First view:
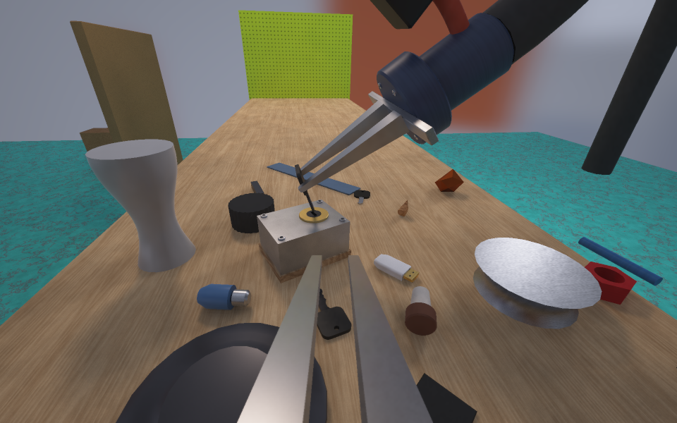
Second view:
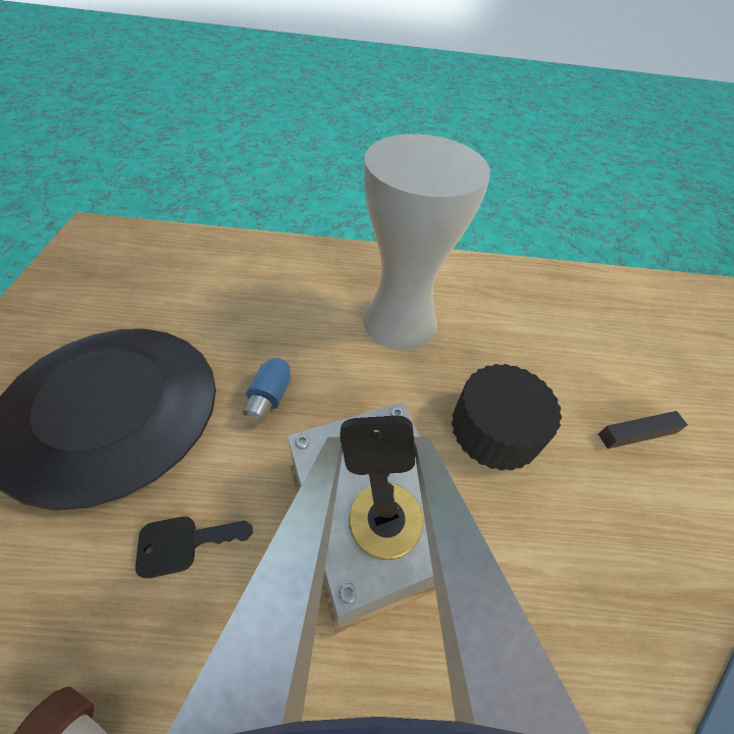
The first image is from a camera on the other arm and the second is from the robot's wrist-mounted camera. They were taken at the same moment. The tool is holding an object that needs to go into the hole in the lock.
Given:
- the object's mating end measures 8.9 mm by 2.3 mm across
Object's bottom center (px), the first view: [313, 210]
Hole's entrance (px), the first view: [313, 213]
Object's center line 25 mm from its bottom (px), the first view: [306, 191]
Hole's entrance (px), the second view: [386, 518]
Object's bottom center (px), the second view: [387, 515]
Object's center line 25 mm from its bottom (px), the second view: [381, 472]
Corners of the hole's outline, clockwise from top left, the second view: [373, 518], [396, 510], [399, 517], [376, 526]
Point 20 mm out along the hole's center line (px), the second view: [391, 500]
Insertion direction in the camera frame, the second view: [-0.08, 0.61, 0.79]
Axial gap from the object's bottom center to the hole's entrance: 3.5 mm
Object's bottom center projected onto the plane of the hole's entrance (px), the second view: [386, 518]
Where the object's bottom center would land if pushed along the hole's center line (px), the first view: [313, 213]

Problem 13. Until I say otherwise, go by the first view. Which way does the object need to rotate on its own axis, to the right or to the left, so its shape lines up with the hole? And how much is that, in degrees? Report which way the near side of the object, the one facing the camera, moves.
21.5° right

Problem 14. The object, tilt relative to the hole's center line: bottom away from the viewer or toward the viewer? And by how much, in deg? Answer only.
11.7° away

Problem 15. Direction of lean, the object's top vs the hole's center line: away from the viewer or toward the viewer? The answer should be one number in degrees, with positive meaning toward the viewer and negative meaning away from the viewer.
11.7

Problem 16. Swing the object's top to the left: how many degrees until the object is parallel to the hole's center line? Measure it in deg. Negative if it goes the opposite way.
-15.7

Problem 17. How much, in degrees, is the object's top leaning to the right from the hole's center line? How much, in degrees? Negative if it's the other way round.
-15.7
